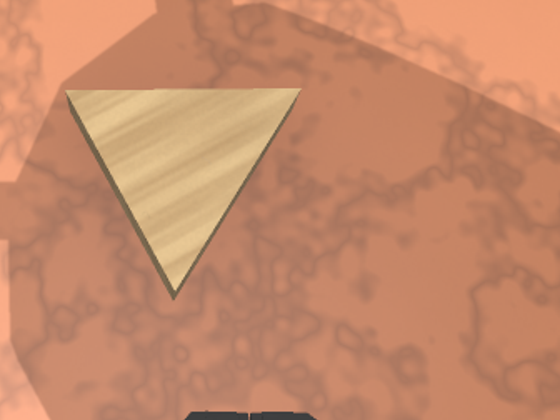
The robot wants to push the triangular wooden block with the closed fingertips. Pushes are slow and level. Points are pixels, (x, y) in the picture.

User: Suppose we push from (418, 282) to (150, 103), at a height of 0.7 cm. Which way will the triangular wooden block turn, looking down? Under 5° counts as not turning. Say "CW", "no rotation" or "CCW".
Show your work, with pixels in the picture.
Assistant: In the picture, it goes mostly left.
The center of mass is at (179, 162).
The push's line passes above the center of mass.
Pushing left, above the center of mass, turns it counterclockwise.
Answer: CCW
